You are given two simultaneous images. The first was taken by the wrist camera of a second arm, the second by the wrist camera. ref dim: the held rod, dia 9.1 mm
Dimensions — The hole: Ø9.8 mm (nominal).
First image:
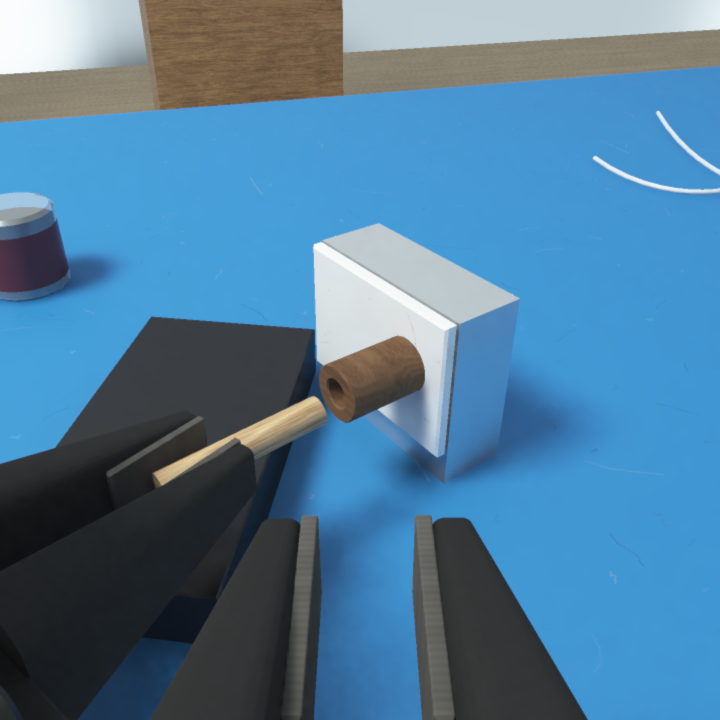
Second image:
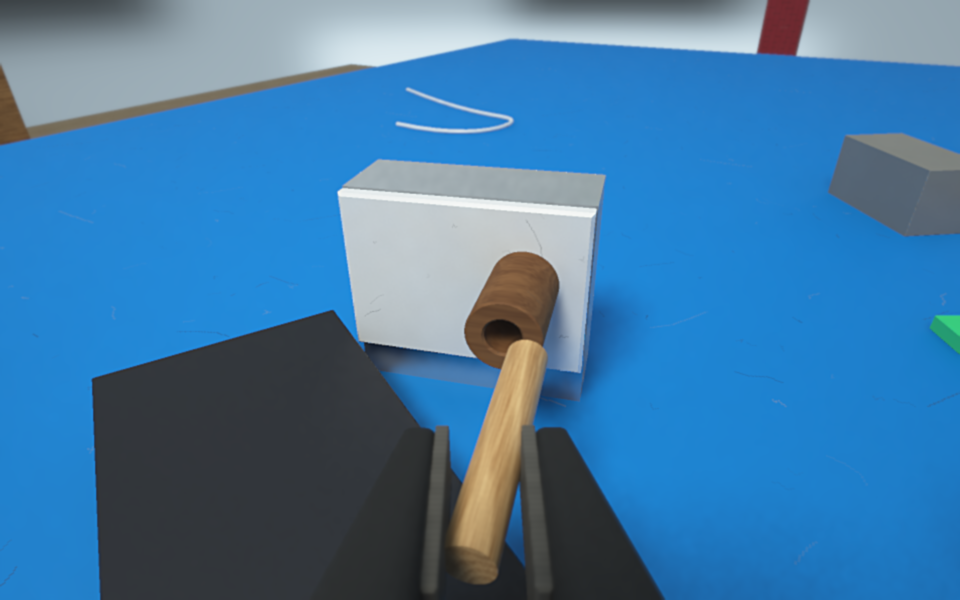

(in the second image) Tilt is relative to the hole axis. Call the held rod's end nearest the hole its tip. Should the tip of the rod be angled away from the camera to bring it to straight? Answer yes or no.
yes
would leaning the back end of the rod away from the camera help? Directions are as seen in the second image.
no
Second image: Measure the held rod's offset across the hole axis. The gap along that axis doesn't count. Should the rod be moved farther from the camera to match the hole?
Yes
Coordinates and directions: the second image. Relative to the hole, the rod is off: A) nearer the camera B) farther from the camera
A
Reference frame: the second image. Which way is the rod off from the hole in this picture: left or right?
right
